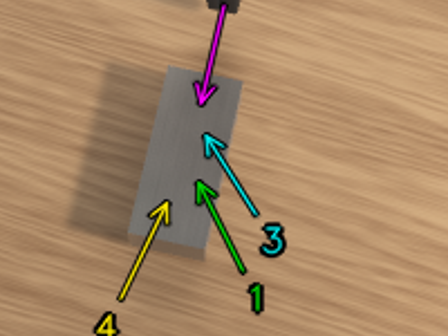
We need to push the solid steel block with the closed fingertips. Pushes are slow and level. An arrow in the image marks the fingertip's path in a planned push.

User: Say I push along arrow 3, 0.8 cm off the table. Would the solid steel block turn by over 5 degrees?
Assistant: Yes
